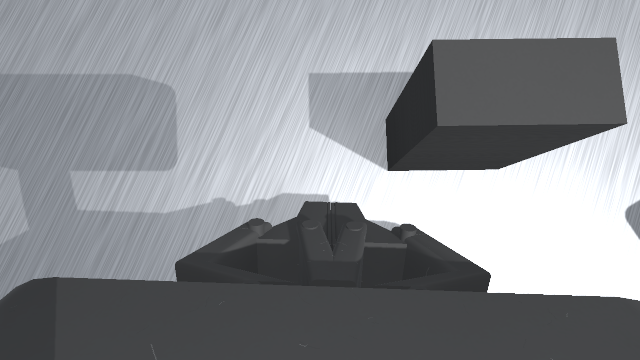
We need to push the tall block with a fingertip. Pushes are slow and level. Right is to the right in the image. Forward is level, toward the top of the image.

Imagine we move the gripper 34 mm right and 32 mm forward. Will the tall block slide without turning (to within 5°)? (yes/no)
no

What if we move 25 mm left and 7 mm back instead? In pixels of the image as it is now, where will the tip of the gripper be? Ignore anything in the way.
[255, 248]

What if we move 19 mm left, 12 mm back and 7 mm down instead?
[277, 263]

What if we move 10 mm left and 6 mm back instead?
[300, 247]
